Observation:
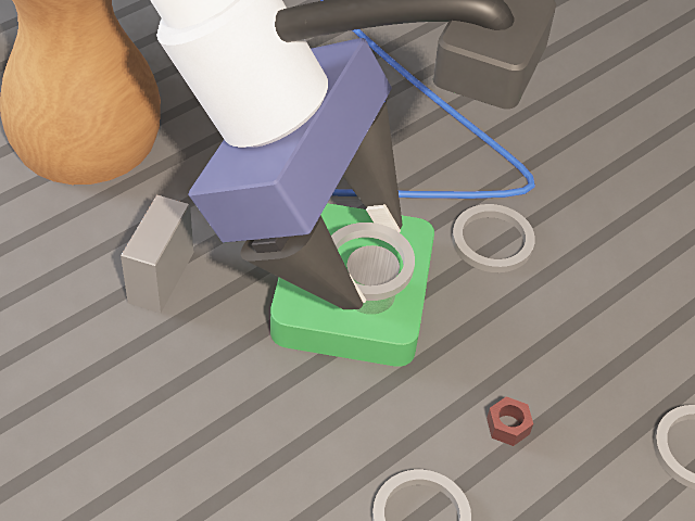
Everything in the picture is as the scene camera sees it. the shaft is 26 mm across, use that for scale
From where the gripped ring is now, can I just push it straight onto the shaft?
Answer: Yes. It's lined up and straight, so slide it straight on.
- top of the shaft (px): (373, 265)
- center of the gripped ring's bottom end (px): (368, 264)
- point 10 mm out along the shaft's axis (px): (374, 252)
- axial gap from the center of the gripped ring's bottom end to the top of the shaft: 2.2 mm
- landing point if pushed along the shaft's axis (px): (367, 267)
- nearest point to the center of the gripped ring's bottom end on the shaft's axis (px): (373, 263)
